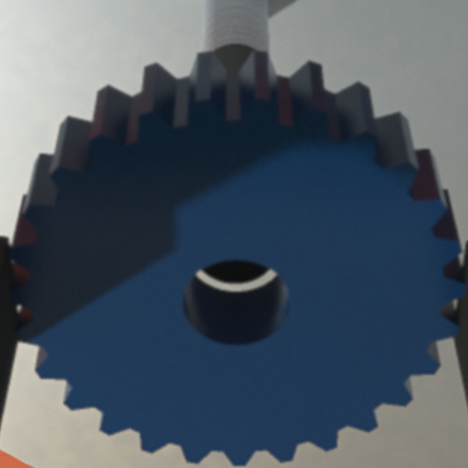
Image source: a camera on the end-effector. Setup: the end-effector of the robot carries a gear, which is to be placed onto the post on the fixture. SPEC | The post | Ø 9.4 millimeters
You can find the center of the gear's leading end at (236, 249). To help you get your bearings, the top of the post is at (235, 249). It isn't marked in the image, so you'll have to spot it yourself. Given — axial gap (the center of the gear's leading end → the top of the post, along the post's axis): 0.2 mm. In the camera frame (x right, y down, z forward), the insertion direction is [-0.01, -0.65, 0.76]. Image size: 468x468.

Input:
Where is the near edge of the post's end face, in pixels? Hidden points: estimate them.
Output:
(235, 213)

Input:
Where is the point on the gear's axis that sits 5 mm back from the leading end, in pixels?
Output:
(236, 276)

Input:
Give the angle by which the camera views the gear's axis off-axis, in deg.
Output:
35

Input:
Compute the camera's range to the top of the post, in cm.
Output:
14.0 cm

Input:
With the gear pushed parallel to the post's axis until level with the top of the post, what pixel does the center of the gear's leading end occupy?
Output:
(236, 248)
